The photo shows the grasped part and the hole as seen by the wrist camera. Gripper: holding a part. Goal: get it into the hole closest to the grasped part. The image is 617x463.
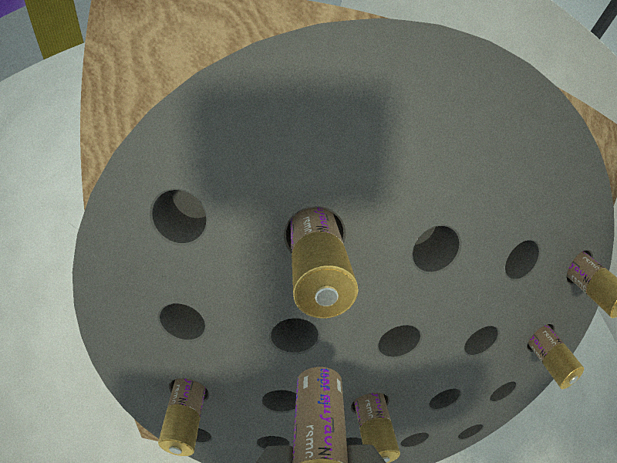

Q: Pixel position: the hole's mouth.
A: (294, 337)
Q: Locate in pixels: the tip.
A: (319, 381)
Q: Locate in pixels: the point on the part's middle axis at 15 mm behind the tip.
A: (319, 418)
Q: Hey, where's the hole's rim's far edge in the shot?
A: (296, 353)
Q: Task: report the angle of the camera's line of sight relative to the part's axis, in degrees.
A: 48
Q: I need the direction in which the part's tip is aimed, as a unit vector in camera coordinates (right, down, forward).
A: [0.02, -0.37, 0.93]
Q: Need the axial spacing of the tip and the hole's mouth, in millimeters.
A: 19.2
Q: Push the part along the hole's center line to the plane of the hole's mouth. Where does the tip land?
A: (314, 340)
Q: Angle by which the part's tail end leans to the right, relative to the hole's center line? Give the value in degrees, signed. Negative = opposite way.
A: -5
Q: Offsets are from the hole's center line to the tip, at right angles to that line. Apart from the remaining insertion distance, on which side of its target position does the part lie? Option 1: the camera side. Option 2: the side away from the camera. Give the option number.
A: 2
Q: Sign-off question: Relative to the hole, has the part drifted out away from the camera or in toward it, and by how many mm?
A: Out away from the camera, 2.5 mm
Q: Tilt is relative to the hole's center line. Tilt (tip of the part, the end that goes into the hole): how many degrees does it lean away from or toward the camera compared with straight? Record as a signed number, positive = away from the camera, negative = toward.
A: 3°
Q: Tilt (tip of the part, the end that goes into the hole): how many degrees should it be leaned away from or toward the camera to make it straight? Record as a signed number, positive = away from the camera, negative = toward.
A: -3°
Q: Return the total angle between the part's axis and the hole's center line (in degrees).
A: 6
